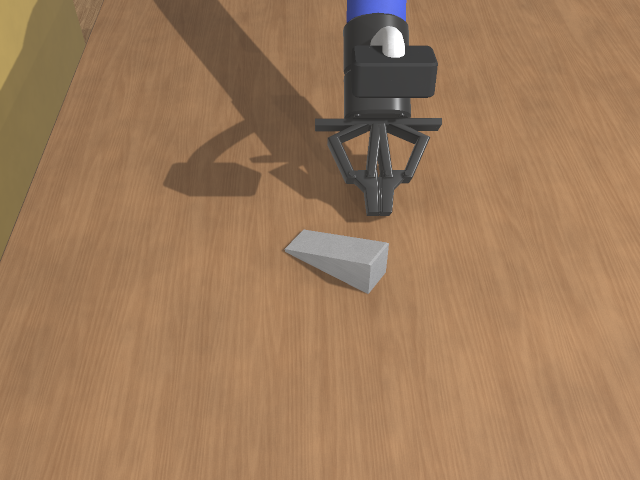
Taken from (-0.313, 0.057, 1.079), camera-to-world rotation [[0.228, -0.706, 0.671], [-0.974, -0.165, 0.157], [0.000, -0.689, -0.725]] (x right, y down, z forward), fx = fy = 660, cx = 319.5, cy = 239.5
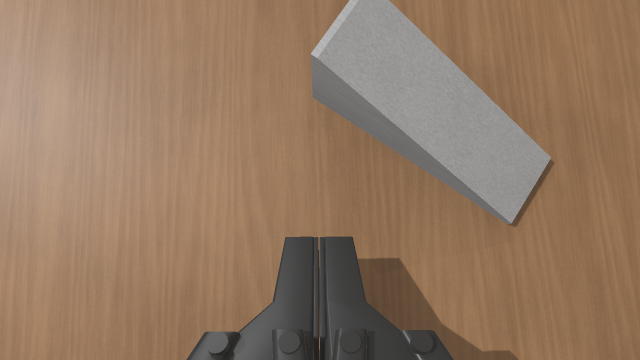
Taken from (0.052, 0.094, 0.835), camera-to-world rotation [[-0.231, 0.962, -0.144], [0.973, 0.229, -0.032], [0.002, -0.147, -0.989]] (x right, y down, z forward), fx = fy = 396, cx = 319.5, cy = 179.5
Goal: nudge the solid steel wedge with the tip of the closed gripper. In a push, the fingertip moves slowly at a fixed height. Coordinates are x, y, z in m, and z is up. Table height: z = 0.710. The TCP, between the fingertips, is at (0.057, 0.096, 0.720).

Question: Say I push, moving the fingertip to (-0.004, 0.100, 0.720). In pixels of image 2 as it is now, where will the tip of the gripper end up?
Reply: (379, 65)

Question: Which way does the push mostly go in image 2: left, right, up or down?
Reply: up

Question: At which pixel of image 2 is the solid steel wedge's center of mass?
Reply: (408, 99)

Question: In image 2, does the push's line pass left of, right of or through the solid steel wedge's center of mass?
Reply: Left of it

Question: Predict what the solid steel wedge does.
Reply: It slides, and turns clockwise by about 30° (seen from above).
